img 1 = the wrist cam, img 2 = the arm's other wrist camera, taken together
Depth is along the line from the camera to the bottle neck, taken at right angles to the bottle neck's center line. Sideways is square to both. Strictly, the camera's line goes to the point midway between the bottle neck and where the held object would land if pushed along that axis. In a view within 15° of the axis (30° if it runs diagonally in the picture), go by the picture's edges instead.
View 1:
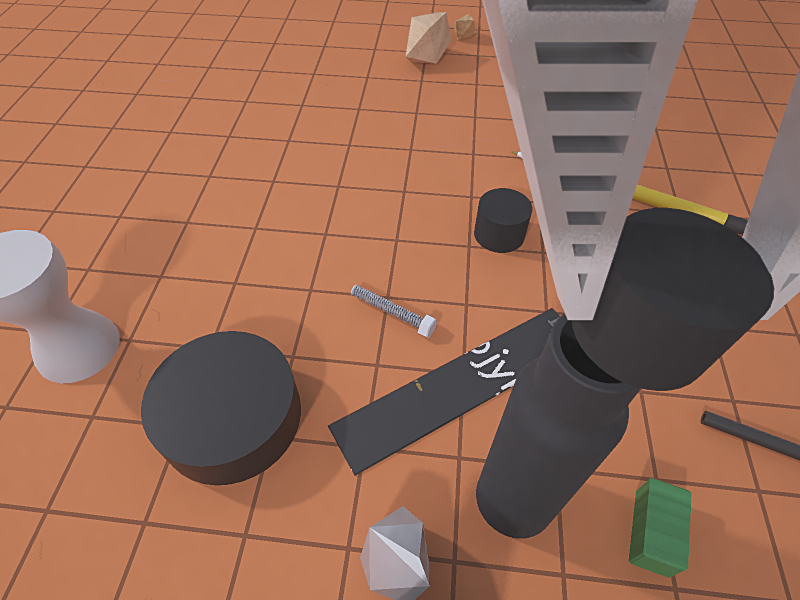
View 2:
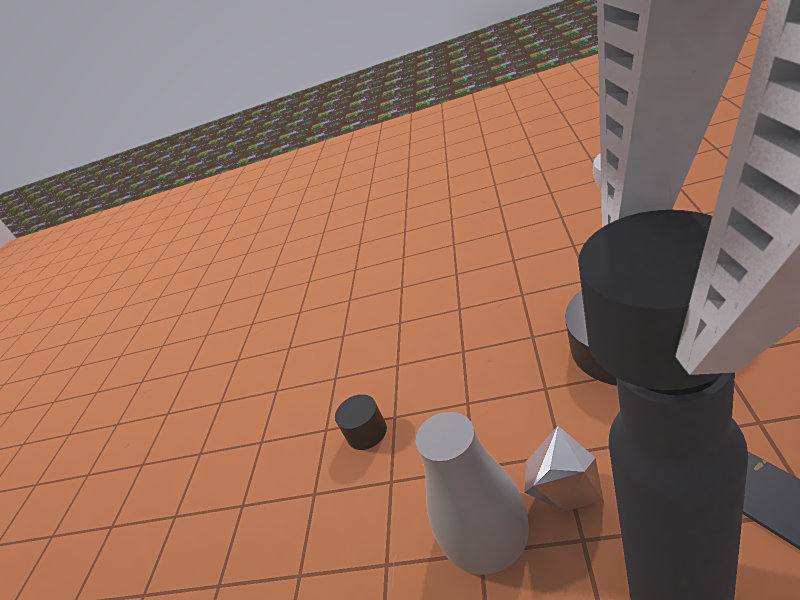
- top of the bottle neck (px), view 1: [602, 346]
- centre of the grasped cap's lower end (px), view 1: [638, 331]
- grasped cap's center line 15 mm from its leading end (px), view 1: [673, 285]
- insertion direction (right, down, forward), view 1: [0.00, 0.60, 0.80]
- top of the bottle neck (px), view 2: [672, 361]
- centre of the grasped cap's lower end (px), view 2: [660, 336]
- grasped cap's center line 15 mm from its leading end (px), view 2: [660, 280]
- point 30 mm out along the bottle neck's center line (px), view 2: [668, 248]
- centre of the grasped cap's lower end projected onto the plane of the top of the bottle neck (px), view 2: [661, 375]
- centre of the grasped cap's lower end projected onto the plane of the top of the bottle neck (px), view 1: [619, 359]
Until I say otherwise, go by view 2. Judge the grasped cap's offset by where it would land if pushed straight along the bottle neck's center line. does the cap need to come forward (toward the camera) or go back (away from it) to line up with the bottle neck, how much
back, 4.2 mm
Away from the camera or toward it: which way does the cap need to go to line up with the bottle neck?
away
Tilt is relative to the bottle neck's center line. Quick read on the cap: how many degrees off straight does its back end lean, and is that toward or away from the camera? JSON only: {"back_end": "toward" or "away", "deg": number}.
{"back_end": "toward", "deg": 3.3}
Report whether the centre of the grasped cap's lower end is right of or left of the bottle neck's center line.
left
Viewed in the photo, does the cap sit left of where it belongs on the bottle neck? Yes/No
Yes
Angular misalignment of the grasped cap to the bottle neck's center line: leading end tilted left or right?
left
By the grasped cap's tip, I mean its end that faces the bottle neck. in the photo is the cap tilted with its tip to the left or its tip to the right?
left
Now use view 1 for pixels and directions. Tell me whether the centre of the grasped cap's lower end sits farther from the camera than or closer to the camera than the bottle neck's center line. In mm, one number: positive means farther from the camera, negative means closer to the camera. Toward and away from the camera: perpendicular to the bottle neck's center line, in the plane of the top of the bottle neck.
-1.1
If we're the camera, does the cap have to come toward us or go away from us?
away from us
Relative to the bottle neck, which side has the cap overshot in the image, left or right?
Right
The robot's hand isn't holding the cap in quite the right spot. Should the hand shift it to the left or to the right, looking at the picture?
It should shift it to the left.
